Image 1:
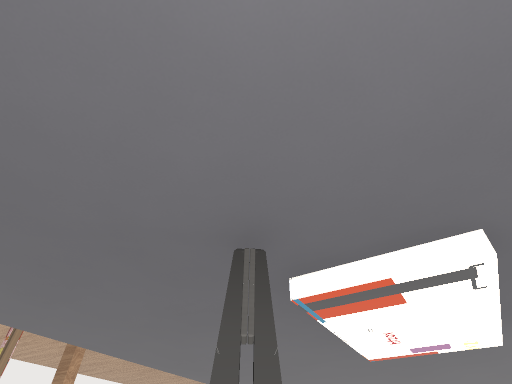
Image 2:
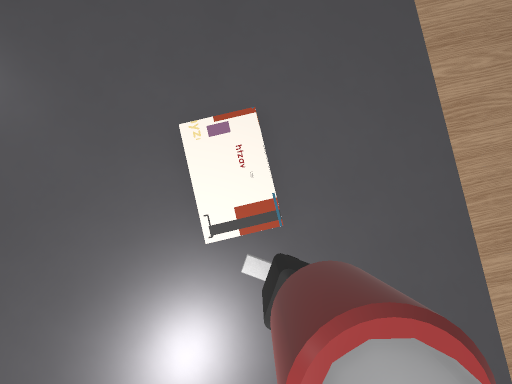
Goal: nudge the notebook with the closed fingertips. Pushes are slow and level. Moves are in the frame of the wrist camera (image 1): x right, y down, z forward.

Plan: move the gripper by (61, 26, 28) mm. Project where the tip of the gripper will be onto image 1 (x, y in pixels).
(371, 294)

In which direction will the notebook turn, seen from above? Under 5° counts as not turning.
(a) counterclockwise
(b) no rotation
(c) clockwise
b
